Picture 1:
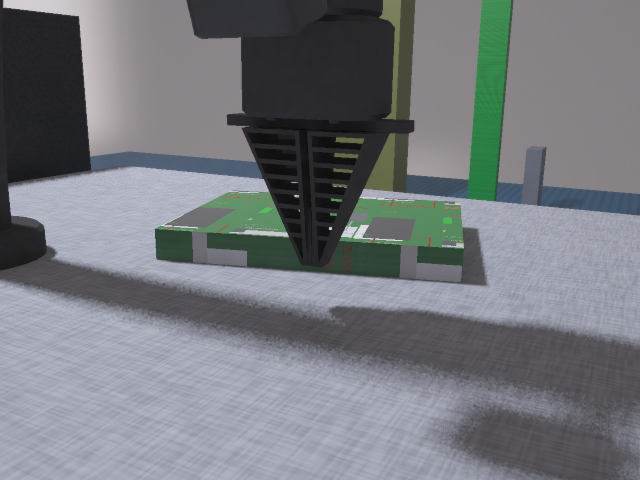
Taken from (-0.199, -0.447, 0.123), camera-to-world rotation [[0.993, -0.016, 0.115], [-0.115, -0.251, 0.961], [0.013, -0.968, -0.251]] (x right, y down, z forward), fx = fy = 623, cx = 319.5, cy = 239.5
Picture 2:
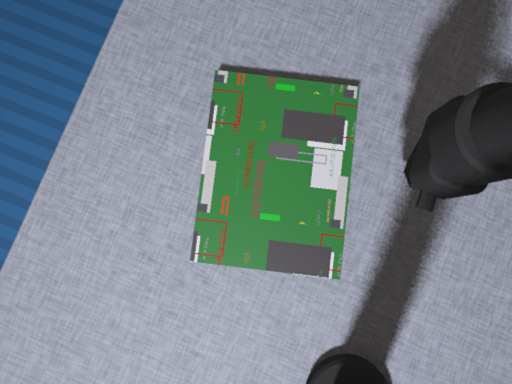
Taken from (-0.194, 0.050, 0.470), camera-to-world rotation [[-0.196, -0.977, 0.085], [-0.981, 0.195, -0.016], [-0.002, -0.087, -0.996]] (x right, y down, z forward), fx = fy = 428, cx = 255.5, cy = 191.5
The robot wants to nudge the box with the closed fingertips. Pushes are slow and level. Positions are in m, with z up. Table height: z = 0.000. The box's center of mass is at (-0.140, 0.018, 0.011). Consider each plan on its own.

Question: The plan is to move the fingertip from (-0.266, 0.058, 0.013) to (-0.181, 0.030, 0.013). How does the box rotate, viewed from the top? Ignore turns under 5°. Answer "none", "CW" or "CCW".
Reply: none

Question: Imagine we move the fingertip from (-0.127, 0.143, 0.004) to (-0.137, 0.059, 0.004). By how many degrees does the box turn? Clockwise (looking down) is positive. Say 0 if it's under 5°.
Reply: 0

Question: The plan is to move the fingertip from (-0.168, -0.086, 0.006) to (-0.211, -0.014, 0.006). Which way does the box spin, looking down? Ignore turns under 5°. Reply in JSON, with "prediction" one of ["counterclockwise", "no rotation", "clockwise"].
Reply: {"prediction": "clockwise"}

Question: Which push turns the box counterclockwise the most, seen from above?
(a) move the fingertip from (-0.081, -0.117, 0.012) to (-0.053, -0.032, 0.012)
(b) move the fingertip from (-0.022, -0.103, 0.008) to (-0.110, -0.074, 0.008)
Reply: (a)

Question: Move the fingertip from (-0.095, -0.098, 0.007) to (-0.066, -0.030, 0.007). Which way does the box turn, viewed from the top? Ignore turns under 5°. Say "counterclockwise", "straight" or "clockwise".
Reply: counterclockwise

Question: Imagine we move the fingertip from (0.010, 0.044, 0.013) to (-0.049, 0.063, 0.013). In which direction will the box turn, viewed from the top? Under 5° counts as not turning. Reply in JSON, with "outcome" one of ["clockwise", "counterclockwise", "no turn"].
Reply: {"outcome": "counterclockwise"}

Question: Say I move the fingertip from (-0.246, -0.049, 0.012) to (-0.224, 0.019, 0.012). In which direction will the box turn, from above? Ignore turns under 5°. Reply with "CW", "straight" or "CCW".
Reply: CW
